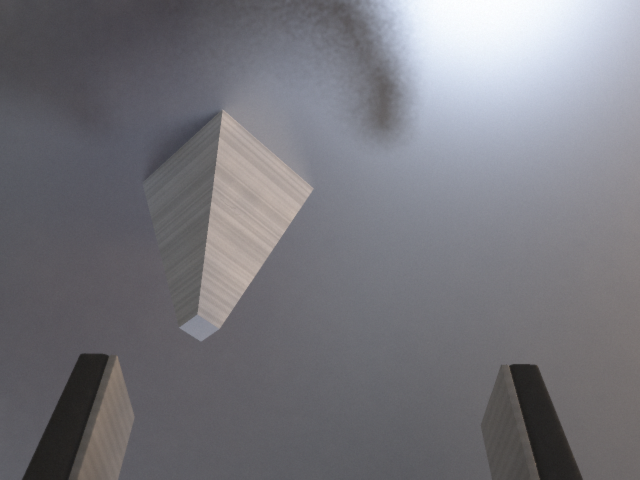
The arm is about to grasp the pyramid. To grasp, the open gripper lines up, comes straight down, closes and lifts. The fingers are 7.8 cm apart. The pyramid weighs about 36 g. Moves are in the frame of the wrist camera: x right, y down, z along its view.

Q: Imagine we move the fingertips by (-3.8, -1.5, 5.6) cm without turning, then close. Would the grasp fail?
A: Yes.

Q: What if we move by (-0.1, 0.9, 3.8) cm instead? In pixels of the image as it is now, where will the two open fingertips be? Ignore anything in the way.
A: (166, 387) and (450, 393)

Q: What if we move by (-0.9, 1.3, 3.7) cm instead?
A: (133, 401) and (419, 408)

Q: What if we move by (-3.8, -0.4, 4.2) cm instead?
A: (38, 335) and (316, 342)

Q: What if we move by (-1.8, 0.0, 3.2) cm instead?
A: (95, 359) and (390, 366)

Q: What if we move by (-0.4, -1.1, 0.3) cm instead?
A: (113, 336) and (469, 344)

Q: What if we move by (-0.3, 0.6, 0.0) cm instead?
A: (113, 414) and (476, 423)

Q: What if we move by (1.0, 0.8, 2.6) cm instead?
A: (198, 394) and (503, 401)
